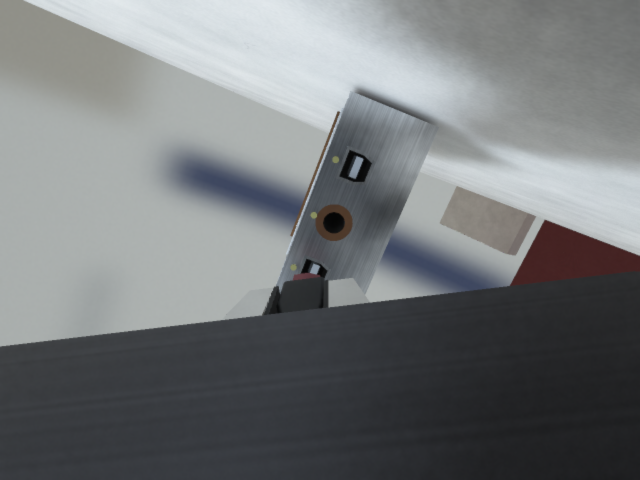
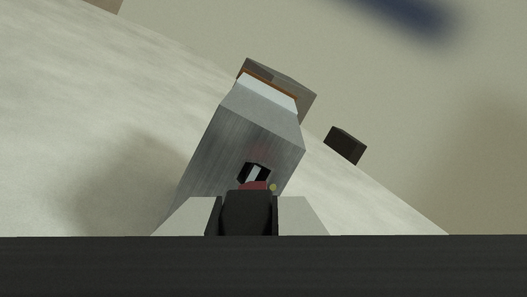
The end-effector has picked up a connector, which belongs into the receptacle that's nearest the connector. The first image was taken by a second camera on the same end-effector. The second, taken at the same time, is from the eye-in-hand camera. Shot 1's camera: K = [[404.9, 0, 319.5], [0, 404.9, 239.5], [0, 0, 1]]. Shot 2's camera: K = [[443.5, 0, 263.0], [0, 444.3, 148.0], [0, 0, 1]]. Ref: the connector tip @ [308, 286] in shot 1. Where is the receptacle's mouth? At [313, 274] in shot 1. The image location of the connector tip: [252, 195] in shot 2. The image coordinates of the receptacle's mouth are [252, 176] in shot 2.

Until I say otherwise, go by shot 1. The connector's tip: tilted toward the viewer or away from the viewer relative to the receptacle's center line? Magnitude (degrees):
away, 1°

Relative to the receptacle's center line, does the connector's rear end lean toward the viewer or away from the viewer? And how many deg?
toward, 1°

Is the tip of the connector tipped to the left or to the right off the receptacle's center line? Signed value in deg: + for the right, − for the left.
0

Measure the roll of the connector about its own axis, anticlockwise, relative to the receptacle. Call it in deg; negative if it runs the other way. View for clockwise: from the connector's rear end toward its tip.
+29

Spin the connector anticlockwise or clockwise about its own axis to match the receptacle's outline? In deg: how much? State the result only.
clockwise, 29°
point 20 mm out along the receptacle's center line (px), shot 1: [310, 297]
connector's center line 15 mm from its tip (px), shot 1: [306, 305]
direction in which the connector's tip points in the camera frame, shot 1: [0.01, -0.22, 0.98]
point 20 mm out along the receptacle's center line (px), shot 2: [248, 201]
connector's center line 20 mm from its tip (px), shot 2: [247, 228]
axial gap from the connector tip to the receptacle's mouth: 13.0 mm
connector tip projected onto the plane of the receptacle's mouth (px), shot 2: [255, 179]
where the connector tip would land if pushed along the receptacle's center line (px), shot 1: [310, 272]
